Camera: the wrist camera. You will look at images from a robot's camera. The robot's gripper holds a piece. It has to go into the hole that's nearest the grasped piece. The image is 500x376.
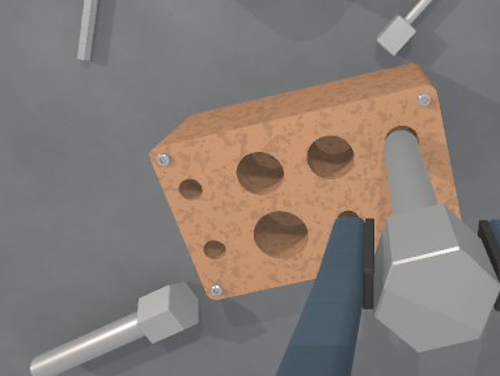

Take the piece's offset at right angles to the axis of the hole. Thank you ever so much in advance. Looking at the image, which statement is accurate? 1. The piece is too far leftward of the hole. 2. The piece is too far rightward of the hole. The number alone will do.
1
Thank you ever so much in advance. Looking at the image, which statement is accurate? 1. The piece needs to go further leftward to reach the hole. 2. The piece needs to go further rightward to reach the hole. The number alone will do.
2
